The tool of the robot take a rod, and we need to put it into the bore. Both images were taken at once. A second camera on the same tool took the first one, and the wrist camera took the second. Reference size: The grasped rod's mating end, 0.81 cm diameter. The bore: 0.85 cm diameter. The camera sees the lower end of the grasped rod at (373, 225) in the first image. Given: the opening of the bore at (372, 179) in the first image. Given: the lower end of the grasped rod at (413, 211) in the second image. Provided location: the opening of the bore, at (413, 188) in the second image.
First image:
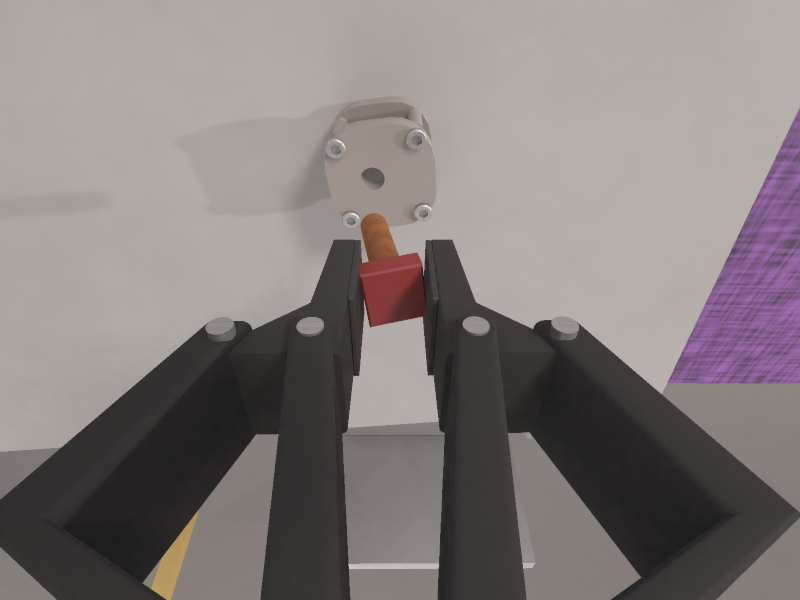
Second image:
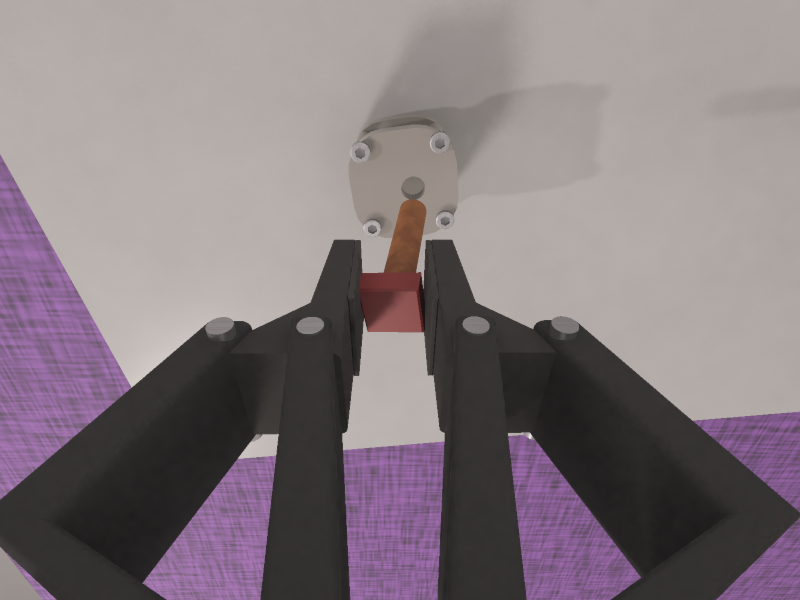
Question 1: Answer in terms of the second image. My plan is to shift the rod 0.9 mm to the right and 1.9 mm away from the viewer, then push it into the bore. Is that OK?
Not yet. Tilt the rod's tail end 10° to the right and 10° toward the viewer, pivoting on its tip. Then make that move, and slide it straight in.
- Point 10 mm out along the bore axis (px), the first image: (371, 193)
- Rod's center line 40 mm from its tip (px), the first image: (392, 288)
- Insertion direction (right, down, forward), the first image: [-0.01, -0.67, 0.74]
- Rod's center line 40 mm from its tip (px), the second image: (393, 301)
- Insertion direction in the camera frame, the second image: [-0.01, -0.53, 0.85]
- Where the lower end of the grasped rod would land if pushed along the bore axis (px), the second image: (410, 183)
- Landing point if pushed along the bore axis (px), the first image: (376, 183)
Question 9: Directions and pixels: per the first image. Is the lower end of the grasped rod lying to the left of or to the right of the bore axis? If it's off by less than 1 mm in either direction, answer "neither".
Right
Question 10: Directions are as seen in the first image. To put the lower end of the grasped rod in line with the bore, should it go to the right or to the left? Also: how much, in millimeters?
Left, 1.3 mm
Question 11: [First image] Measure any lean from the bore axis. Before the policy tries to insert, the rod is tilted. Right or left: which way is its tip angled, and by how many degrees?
Left, 7 degrees
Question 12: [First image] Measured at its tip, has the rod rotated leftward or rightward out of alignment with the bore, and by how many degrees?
Leftward, 7°
